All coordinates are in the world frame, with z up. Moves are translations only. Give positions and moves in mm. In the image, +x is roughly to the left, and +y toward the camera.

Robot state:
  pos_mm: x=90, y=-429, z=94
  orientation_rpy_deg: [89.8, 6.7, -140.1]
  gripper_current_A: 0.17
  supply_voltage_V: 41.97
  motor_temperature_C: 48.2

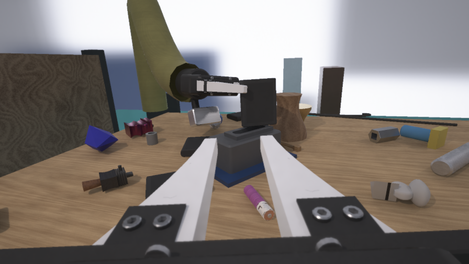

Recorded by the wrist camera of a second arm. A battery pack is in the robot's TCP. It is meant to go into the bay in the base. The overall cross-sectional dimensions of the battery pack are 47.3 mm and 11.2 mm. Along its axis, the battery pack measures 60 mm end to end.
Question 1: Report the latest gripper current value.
0.17 A
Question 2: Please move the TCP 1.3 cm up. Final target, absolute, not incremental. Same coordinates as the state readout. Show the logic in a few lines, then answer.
Now at x=90, y=-429, z=94
Move by x=0, y=0, z=13
x: 90 + 0 = 90
y: -429 + 0 = -429
z: 94 + 13 = 107
Answer: x=90, y=-429, z=107
